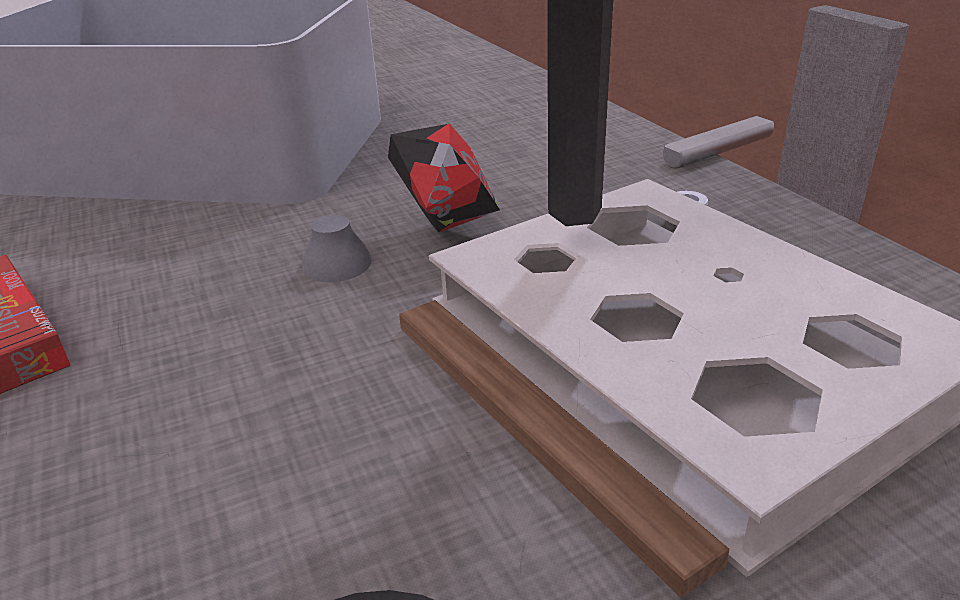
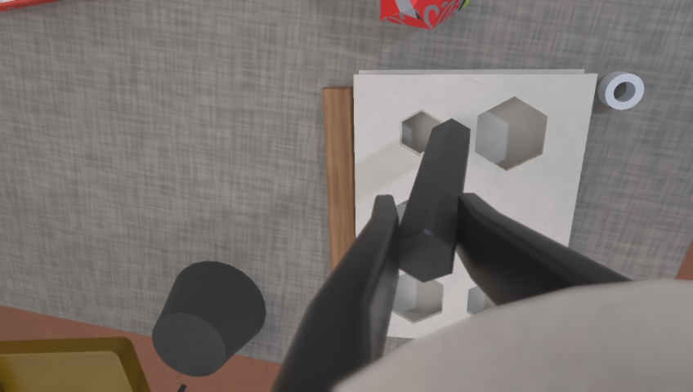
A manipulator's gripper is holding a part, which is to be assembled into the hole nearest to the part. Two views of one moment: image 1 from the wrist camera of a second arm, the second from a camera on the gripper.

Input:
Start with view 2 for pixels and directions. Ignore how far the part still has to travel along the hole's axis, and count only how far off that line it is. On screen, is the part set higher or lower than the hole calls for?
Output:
higher
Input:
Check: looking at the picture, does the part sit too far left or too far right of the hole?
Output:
Too far right
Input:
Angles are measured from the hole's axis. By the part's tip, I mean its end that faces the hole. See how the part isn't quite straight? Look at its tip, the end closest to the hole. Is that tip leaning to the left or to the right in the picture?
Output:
Right
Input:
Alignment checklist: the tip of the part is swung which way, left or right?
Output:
right
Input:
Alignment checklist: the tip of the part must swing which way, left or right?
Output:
left
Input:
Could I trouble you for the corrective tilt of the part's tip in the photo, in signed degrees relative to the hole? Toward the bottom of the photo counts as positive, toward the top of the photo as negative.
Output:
+8°
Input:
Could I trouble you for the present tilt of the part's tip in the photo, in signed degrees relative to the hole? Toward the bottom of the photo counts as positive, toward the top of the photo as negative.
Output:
-8°
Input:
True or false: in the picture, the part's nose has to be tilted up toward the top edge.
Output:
False
